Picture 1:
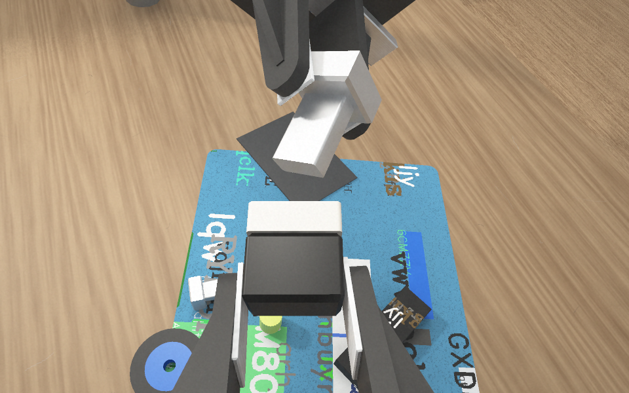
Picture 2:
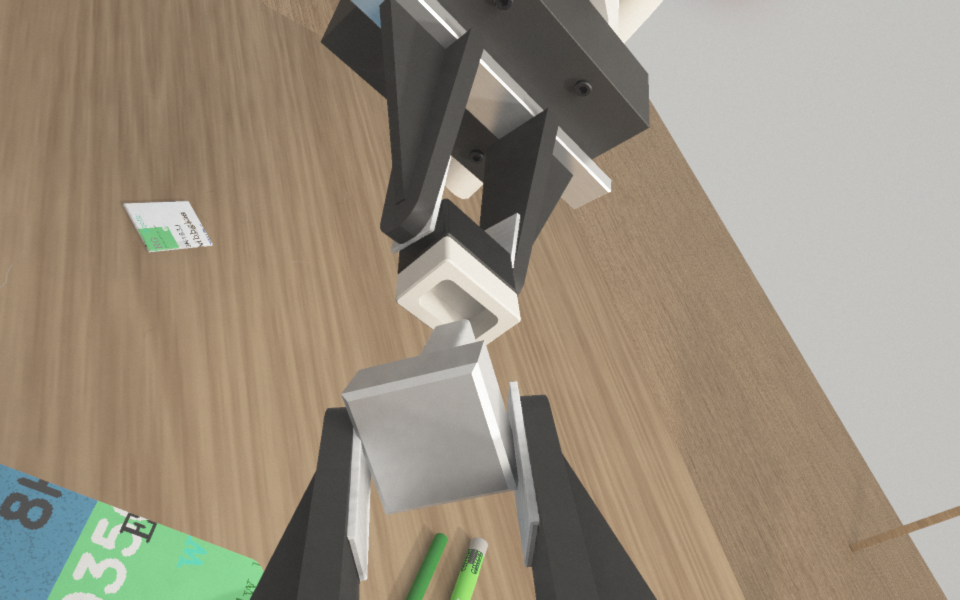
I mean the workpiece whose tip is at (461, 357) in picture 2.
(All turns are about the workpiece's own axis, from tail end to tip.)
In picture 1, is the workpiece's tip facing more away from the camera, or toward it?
Toward

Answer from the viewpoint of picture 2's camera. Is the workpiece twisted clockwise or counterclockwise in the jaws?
Counterclockwise

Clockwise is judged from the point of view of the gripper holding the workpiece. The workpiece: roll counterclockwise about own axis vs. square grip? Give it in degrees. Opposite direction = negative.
+14.8
